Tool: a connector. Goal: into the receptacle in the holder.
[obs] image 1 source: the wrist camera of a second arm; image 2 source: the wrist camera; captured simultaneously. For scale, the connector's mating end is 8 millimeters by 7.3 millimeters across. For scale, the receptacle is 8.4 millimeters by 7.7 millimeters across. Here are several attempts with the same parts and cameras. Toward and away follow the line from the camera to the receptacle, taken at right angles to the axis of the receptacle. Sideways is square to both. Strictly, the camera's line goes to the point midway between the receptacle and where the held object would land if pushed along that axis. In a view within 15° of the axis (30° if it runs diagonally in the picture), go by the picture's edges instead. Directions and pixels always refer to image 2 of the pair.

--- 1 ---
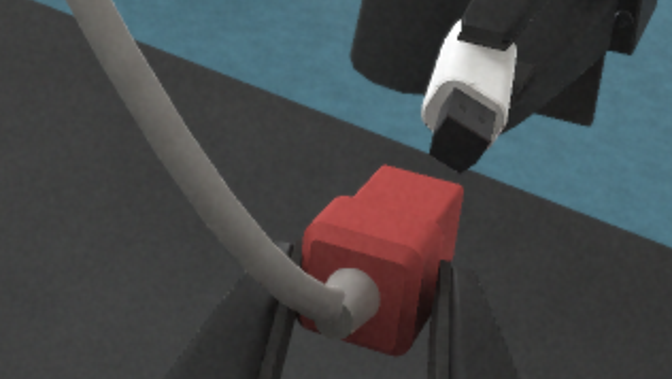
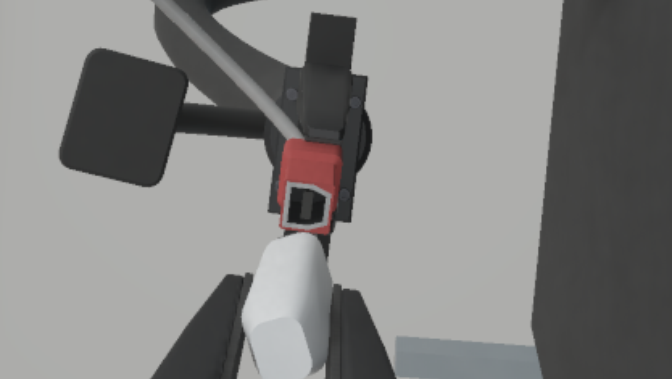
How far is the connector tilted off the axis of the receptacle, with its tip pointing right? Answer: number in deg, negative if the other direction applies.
+2

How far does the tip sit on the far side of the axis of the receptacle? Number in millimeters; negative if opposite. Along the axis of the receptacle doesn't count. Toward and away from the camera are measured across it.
-1.5

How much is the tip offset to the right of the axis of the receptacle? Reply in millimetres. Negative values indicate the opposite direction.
+0.1

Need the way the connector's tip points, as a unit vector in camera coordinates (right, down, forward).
[0.05, -0.04, 1.00]

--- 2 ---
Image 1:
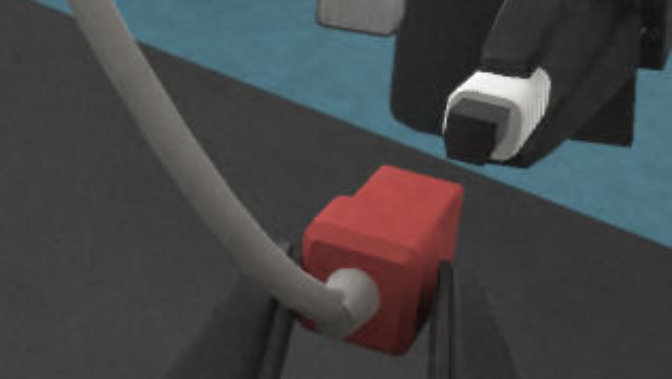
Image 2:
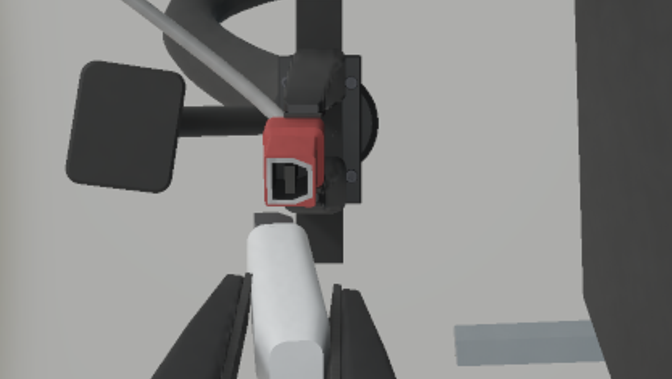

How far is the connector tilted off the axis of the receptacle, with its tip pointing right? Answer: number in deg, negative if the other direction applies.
-8

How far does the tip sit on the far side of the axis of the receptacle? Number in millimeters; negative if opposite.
+0.4

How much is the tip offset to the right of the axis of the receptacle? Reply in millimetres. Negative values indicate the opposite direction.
-1.4

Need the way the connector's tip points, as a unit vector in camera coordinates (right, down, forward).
[-0.10, -0.17, 0.98]

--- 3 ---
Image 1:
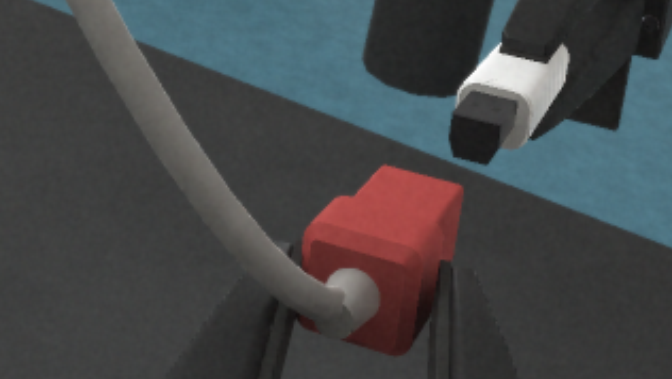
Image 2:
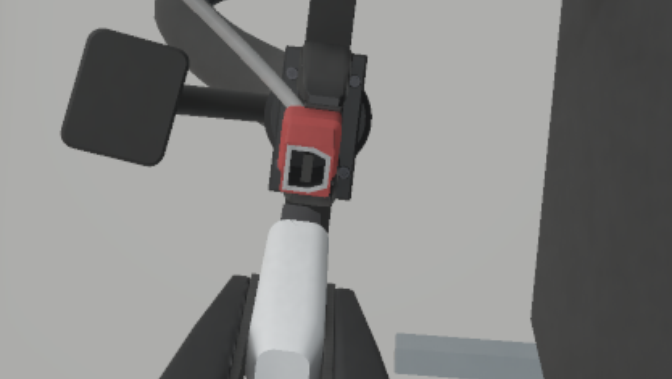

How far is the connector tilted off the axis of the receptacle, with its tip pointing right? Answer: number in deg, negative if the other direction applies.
0

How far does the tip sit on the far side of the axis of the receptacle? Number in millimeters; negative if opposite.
0.0

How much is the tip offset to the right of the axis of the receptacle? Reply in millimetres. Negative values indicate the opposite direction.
0.0

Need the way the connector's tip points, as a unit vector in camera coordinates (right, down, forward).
[0.04, -0.22, 0.97]

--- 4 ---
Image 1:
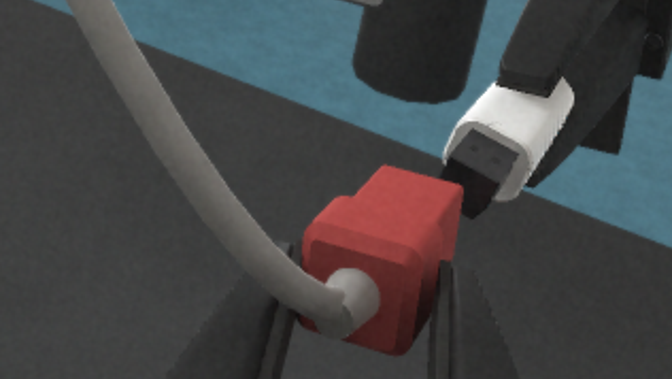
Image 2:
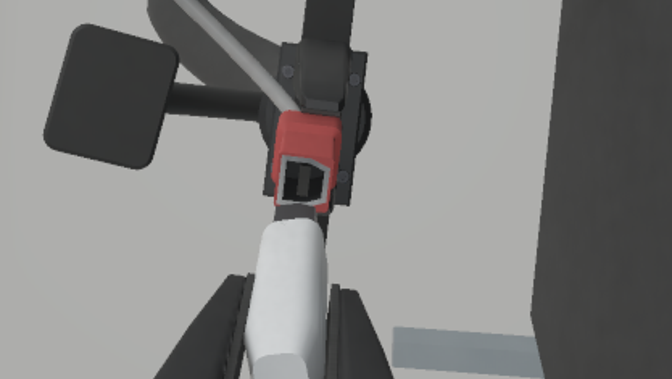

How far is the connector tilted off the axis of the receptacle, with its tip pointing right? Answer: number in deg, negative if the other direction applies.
0

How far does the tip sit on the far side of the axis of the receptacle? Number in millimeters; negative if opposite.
+3.7

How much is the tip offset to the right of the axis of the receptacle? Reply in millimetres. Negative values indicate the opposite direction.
-0.1

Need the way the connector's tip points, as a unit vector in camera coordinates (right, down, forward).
[0.03, -0.24, 0.97]

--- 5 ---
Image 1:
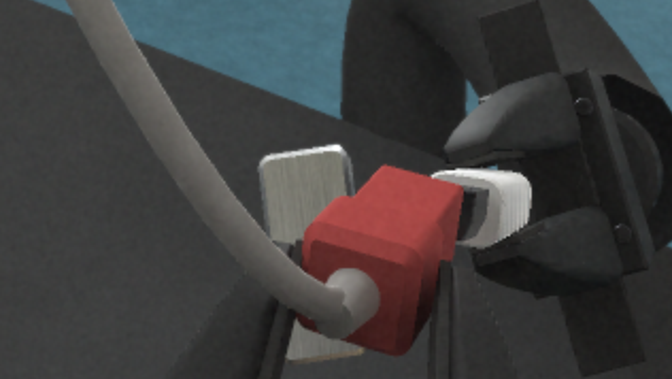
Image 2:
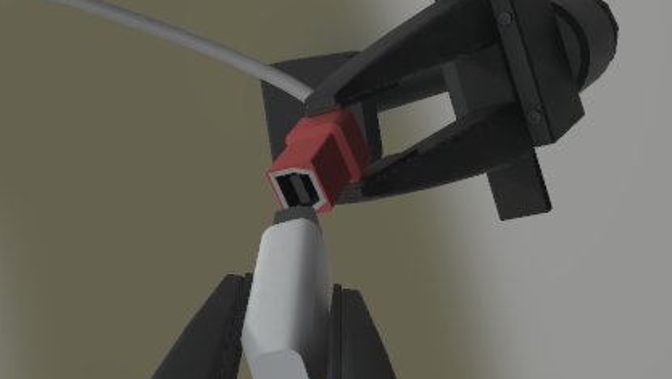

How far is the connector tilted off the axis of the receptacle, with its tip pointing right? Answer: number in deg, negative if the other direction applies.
-11

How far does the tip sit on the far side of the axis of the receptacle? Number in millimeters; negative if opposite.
-3.8

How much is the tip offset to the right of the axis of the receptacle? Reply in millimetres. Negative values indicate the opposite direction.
+4.0

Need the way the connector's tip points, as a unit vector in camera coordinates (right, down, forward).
[0.04, -0.22, 0.97]

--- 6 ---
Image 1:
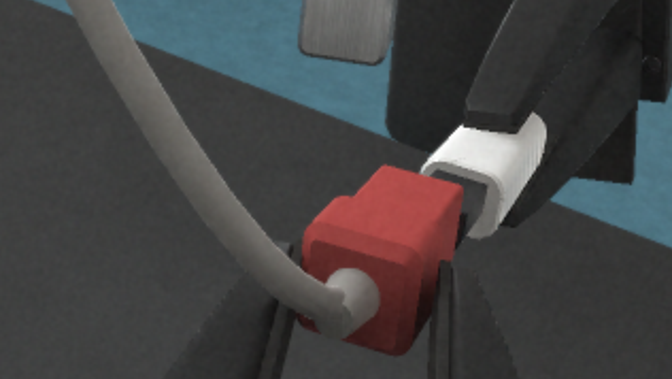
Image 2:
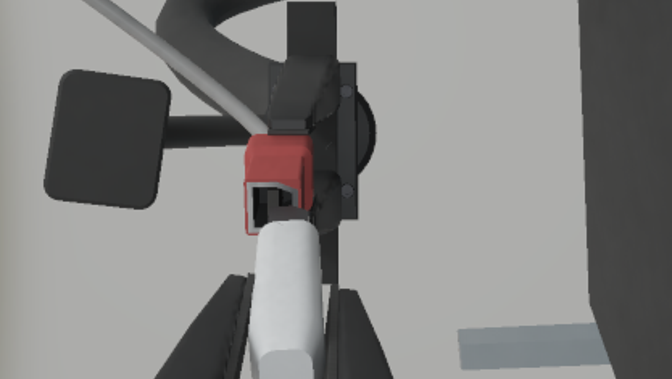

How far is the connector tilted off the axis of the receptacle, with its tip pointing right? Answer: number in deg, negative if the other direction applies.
-3

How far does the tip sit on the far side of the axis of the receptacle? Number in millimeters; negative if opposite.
+1.1

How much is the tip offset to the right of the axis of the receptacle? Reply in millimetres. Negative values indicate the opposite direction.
+3.9

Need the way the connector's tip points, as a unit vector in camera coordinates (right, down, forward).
[-0.01, -0.22, 0.98]
